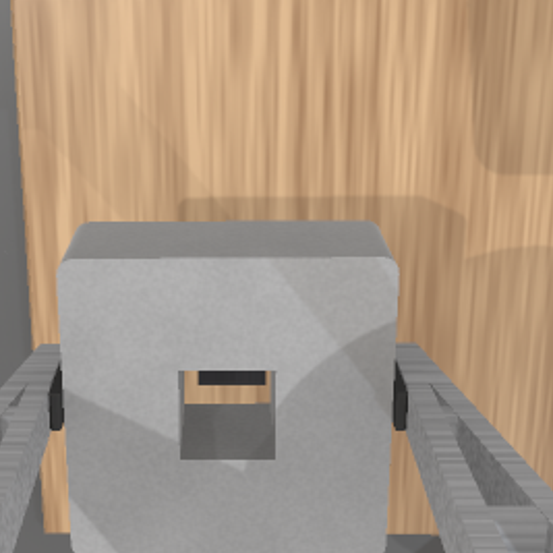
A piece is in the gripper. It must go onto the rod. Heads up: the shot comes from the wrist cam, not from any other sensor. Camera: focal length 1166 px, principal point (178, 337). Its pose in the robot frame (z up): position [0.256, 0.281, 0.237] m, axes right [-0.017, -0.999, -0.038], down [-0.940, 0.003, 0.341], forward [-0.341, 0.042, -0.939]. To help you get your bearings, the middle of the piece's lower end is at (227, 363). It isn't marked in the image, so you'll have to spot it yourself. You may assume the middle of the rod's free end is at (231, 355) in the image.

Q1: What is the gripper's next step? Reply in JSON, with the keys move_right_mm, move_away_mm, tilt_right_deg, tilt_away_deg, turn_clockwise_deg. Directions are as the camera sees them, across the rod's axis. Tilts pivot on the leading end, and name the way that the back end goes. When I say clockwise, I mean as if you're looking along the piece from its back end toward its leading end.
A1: {"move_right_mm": 0.8, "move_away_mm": 0.7, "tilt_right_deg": 0, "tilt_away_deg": 0, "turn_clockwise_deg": 0}
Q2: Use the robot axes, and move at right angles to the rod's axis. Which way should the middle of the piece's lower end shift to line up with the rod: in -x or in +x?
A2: -x
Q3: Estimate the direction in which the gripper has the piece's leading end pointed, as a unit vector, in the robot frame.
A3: [0.00, 0.00, -1.00]
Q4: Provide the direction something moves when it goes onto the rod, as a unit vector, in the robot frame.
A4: [0.00, 0.00, -1.00]
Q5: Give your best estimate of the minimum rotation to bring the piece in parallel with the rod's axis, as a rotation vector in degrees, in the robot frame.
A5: [0, 0, 0]
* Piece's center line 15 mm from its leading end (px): (227, 400)
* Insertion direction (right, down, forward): [0.04, -0.34, 0.94]
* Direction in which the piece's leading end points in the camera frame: [0.04, -0.34, 0.94]
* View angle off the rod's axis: 21 deg
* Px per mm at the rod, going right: 6.0
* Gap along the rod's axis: 6 mm
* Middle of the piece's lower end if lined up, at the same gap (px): (231, 367)
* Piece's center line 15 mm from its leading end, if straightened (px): (227, 400)
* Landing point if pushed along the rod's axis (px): (227, 351)
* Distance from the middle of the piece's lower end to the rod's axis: 1 mm
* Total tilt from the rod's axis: 0 deg
